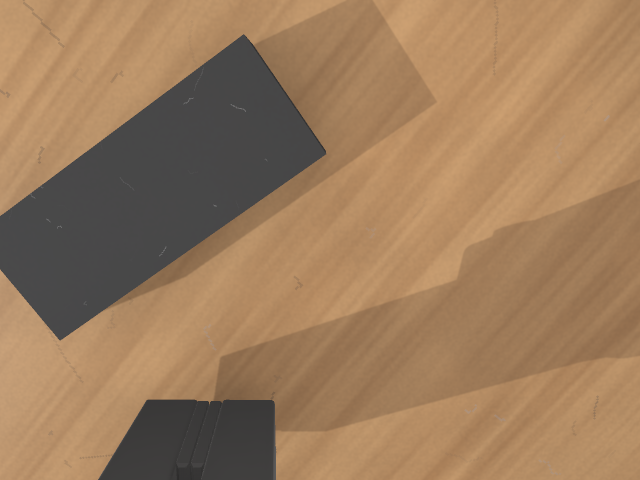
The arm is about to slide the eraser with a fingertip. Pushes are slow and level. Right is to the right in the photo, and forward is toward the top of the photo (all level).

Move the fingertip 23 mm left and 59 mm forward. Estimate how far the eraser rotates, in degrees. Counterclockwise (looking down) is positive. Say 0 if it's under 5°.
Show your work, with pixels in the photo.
The push goes from [212, 433] to [67, 124].
In the photo, it goes mostly up.
The center of mass is at [157, 191].
The push's line passes left of the center of mass.
Pushing up, left of the center of mass, turns it clockwise.
Answer: -36
